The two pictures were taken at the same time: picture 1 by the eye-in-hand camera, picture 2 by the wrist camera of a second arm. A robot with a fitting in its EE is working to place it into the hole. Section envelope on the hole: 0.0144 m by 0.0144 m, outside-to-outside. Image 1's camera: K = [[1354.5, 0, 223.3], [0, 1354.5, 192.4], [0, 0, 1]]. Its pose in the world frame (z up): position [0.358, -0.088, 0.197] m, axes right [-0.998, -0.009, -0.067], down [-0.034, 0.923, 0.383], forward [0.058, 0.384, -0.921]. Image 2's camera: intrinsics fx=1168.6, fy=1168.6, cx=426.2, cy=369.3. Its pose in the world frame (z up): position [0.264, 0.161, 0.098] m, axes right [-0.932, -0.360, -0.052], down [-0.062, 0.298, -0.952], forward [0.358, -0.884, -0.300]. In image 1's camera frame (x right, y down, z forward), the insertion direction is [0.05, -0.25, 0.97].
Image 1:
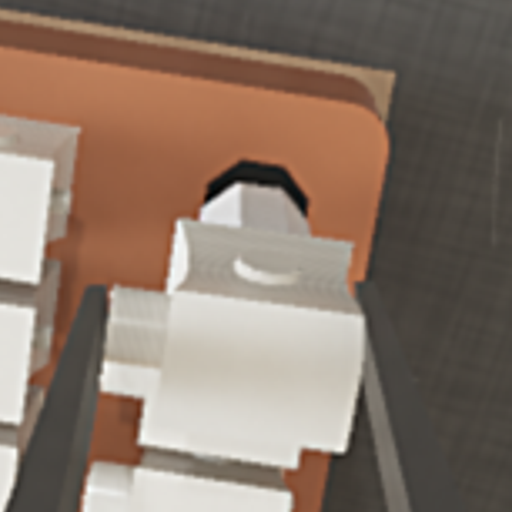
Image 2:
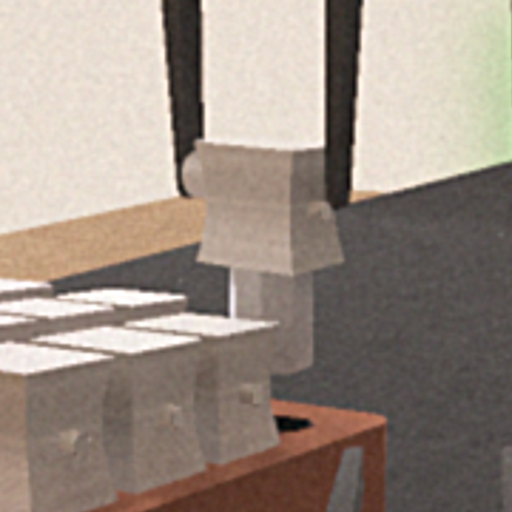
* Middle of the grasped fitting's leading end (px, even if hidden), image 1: (252, 234)
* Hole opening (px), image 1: (254, 212)
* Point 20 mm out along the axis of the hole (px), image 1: (251, 255)
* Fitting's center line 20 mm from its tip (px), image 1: (255, 297)
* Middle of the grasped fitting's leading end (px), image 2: (271, 363)
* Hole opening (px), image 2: (272, 424)
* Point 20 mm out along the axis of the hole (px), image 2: (271, 314)
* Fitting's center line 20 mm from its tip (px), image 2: (271, 253)
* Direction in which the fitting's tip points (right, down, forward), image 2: [-0.03, 0.96, 0.28]
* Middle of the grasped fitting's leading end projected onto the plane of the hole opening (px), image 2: (272, 424)
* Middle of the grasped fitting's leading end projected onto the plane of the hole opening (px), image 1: (254, 211)

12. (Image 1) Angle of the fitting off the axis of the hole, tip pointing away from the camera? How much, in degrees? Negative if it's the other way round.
-5

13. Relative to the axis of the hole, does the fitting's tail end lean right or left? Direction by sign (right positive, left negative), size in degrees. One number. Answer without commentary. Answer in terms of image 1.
+3

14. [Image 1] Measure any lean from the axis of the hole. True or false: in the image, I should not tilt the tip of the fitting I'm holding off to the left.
True
